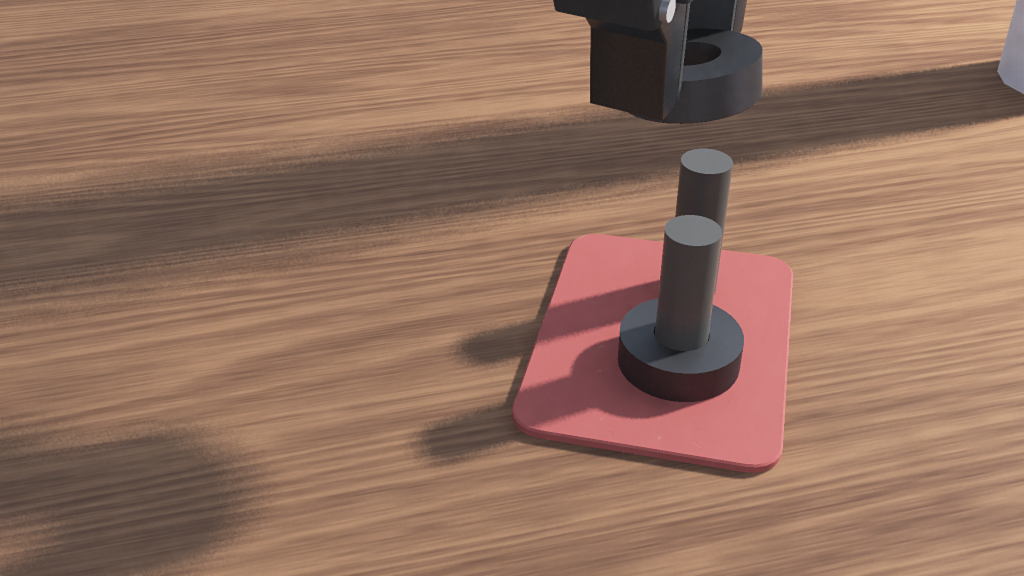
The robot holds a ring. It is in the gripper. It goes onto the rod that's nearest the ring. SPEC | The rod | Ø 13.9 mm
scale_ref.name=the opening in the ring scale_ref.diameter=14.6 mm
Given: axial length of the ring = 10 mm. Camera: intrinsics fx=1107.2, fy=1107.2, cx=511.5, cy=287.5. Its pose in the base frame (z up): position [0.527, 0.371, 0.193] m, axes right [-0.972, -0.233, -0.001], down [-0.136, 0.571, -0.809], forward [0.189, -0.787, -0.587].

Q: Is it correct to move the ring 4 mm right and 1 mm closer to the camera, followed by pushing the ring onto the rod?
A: No. Tilt the ring's back end 7.4° right and 2.9° closer to the camera, pivoting on its lower end. Then make that move, and guide it straight on.
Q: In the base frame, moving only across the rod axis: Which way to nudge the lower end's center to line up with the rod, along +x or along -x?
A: -x
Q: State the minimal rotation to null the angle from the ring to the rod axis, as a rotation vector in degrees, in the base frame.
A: [-3, -8, 0]
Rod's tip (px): [693, 230]
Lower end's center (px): [689, 94]
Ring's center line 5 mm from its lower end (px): [689, 74]
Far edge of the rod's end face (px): [694, 215]
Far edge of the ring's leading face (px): [693, 68]
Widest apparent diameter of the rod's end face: 57 px
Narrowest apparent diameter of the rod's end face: 30 px
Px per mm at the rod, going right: 4.1
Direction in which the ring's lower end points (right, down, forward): [0.12, 0.84, 0.52]
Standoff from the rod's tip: 35 mm
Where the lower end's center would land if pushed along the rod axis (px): [676, 225]
